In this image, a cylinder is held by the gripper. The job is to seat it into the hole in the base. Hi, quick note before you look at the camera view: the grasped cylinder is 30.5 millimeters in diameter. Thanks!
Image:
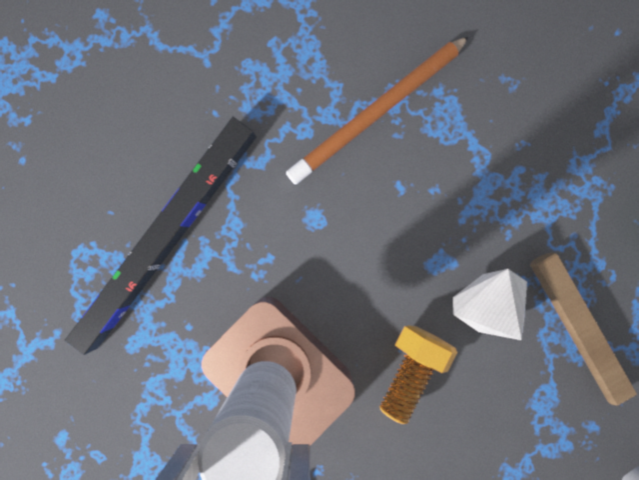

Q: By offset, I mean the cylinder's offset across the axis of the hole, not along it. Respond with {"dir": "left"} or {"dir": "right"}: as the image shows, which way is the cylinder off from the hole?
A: {"dir": "left"}

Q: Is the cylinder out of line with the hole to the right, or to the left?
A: left
